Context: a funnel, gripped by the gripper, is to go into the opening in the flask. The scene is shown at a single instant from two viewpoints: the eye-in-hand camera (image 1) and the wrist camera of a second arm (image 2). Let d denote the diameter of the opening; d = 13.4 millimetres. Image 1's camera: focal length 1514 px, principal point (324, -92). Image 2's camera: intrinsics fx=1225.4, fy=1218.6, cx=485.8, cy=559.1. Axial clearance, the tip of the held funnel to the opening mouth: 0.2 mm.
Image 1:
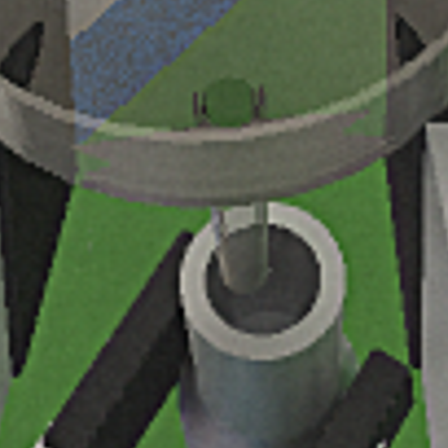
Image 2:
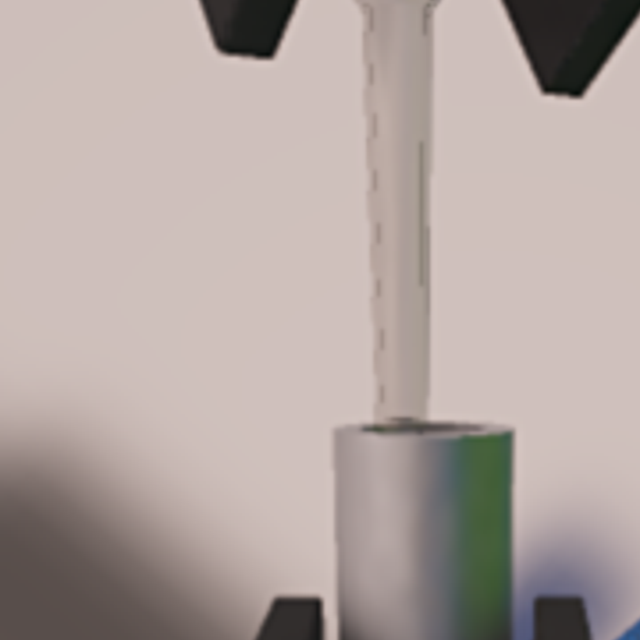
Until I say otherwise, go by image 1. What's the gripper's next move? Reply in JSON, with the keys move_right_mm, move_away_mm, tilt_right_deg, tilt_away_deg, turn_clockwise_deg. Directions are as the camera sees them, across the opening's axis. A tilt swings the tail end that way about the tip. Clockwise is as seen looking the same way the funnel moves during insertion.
{"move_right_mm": 1.9, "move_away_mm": -1.1, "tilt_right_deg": 0, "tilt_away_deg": 0, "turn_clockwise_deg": 0}

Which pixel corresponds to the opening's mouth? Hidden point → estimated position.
(262, 278)

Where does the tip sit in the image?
(245, 270)

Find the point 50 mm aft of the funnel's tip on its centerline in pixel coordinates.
(224, 50)

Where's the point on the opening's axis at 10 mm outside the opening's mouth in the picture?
(260, 243)

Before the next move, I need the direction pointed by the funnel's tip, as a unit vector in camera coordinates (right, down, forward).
[-0.01, 0.58, 0.81]

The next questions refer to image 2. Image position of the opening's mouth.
(423, 428)

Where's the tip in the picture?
(402, 427)

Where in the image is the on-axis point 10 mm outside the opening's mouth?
(422, 330)

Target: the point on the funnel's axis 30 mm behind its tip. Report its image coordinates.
(398, 123)

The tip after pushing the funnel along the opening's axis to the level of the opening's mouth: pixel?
(402, 428)

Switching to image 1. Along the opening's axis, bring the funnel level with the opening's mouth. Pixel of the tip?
(245, 271)
